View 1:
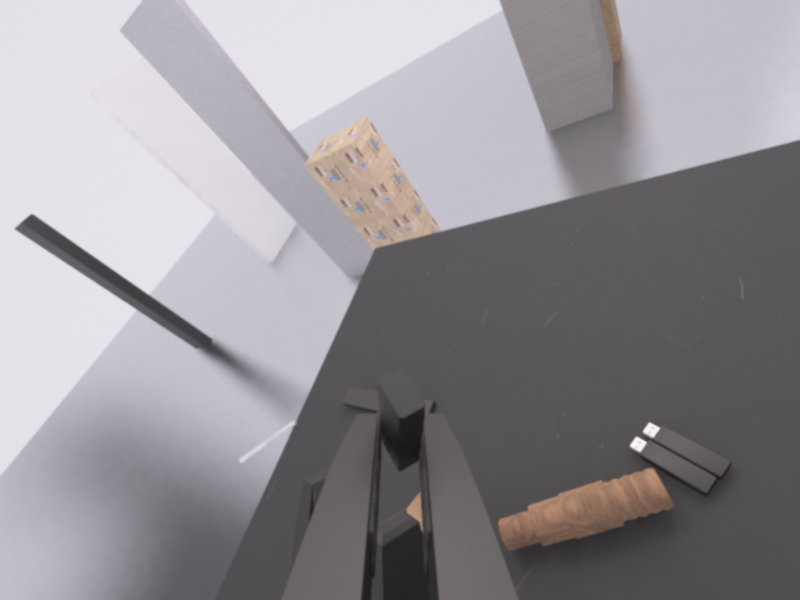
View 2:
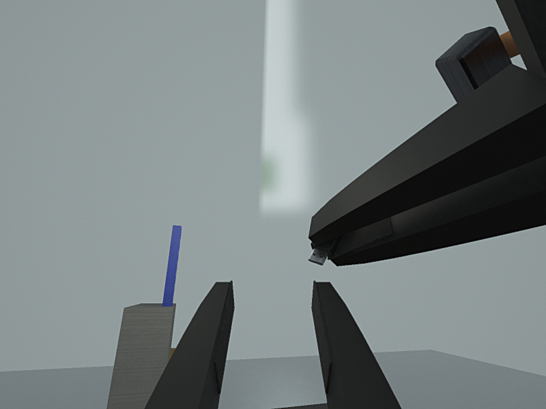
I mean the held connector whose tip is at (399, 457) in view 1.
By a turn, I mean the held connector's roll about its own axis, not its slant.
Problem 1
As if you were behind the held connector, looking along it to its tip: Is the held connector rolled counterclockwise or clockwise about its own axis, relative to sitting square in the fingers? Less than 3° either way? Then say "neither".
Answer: Counterclockwise
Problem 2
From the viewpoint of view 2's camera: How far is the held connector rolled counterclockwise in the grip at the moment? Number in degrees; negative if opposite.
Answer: -30
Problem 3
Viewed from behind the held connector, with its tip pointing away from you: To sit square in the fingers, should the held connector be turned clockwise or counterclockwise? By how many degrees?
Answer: 30° clockwise
